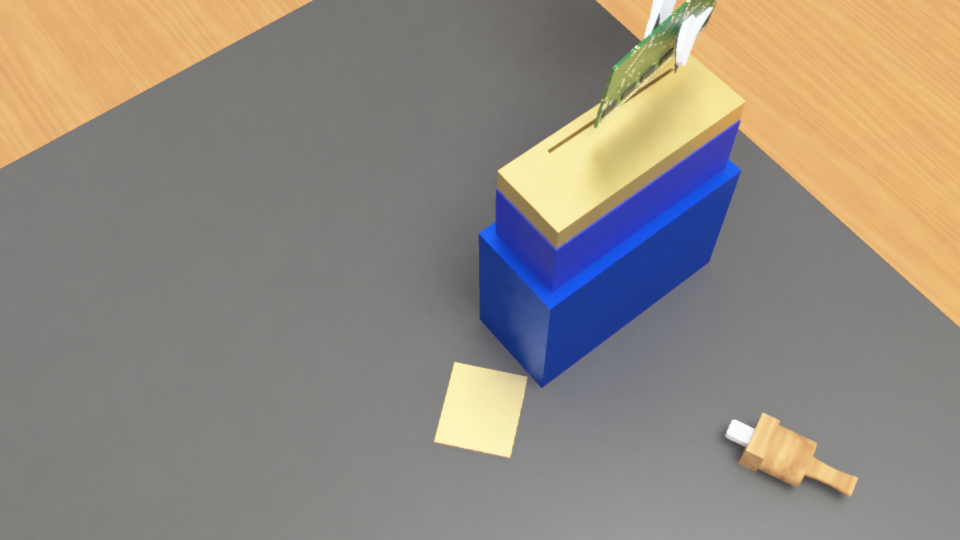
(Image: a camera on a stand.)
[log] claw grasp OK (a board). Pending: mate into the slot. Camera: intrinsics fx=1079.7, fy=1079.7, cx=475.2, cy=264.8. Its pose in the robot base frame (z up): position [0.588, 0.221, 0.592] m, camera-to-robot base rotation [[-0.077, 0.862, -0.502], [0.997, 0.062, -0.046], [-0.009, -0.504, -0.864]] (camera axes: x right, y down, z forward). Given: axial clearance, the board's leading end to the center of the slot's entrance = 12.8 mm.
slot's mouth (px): (612, 108)
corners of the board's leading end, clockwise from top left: (595, 124), (700, 28), (703, 30), (598, 126)
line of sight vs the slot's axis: 39°
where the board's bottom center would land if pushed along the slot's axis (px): (647, 92)

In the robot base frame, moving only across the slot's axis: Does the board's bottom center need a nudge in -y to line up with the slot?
yes

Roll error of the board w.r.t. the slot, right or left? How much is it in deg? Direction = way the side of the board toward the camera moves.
right, 7°

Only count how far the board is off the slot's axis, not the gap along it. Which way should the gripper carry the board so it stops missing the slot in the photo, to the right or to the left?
It should carry it to the left.

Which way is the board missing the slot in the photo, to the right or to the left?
It's missing it to the right.

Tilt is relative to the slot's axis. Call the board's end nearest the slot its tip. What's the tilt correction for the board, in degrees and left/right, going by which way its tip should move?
5° right

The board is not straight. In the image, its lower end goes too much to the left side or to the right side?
left

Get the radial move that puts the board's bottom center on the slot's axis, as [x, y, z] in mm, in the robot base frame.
[11.8, -17.6, 0.0]

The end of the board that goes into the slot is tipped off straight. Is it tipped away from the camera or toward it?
away

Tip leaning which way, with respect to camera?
Away from the camera.

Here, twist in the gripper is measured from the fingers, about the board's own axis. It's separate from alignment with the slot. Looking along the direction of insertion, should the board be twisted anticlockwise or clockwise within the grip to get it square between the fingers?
anticlockwise

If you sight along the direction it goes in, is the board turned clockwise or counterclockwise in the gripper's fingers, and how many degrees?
Clockwise, 26 degrees

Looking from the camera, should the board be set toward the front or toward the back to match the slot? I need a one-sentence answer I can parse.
It should be set toward the front.

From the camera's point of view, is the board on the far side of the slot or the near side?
The far side

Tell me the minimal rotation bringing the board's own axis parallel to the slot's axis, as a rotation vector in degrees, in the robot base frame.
[4, -8, 0]
